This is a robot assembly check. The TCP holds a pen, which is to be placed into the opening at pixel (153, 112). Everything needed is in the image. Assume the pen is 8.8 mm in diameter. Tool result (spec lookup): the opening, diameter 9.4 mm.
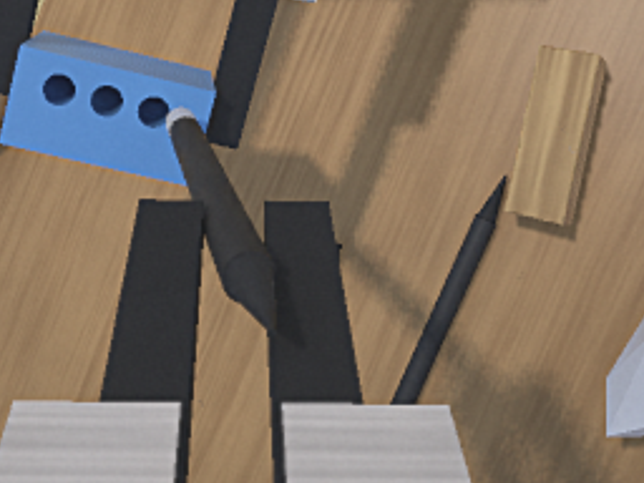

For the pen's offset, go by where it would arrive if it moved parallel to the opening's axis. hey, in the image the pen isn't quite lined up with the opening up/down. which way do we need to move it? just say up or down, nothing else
up
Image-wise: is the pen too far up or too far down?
Too far down
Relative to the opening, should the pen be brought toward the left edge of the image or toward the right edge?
It should be brought toward the left edge.
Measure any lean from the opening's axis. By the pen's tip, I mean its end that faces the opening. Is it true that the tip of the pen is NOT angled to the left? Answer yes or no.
no
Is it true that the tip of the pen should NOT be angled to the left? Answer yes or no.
yes
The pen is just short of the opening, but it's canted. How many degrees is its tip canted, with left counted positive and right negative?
+5°
